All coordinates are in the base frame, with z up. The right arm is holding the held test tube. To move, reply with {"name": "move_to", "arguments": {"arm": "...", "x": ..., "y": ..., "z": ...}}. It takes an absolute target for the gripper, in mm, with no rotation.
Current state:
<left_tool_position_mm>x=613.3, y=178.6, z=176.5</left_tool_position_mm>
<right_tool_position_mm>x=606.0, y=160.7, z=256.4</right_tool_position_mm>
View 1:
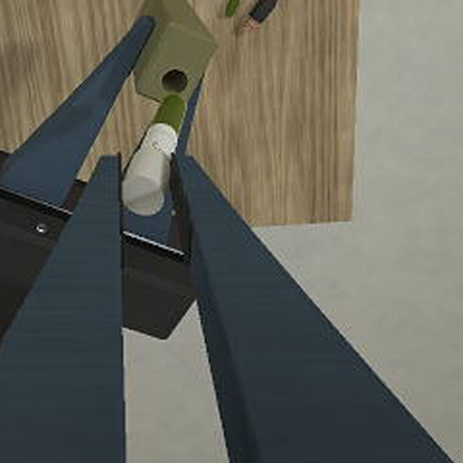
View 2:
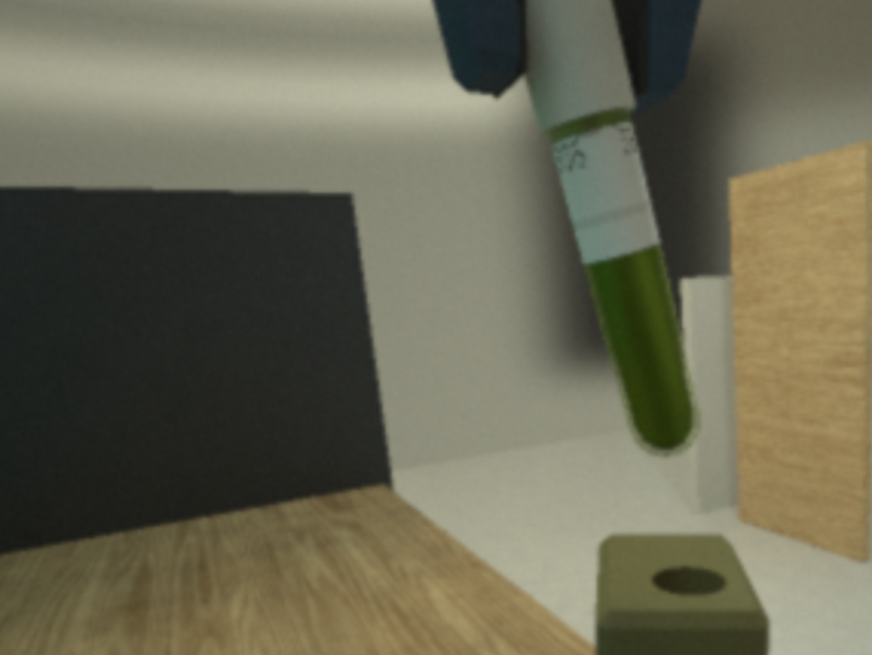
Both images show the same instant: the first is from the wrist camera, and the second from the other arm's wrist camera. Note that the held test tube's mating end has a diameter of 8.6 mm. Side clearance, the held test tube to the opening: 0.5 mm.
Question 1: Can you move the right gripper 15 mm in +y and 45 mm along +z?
{"name": "move_to", "arguments": {"arm": "right", "x": 606.0, "y": 175.7, "z": 301.4}}
